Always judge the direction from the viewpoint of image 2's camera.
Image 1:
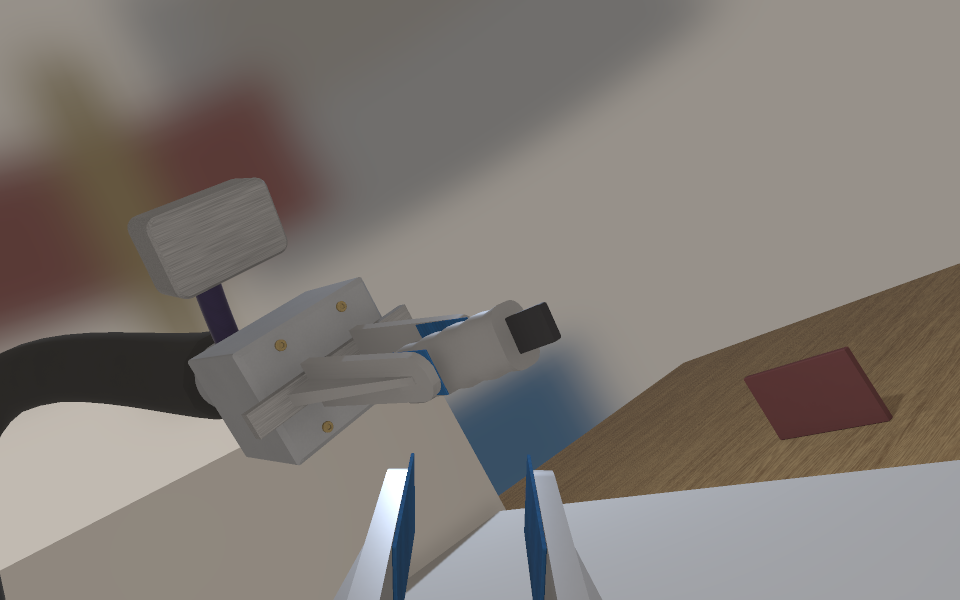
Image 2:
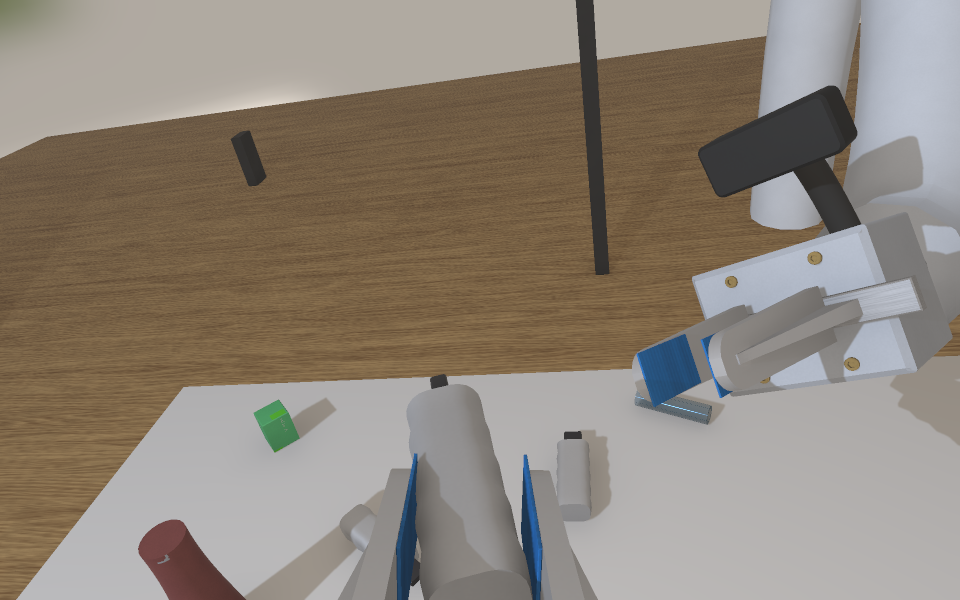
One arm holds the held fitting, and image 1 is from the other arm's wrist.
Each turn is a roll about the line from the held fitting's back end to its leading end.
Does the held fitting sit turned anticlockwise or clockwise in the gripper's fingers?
Anticlockwise
